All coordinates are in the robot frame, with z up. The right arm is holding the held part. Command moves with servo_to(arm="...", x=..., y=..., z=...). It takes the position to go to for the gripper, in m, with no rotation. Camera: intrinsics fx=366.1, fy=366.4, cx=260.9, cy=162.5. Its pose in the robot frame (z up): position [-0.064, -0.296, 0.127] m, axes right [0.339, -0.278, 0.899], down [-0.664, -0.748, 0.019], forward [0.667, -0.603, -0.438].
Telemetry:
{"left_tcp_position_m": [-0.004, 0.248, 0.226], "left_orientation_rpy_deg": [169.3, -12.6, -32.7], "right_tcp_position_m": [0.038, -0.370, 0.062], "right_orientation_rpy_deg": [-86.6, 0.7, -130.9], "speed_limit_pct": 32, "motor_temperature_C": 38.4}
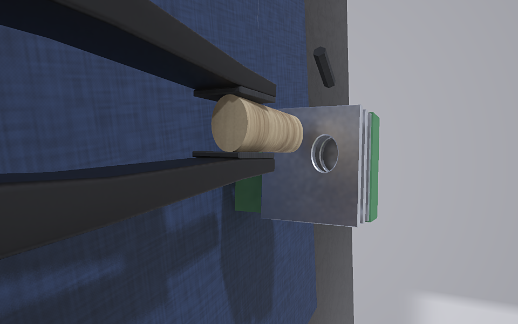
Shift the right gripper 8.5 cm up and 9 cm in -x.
servo_to(arm="right", x=-0.052, y=-0.370, z=0.147)
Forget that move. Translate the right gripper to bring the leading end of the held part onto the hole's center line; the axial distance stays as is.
servo_to(arm="right", x=0.032, y=-0.376, z=0.075)
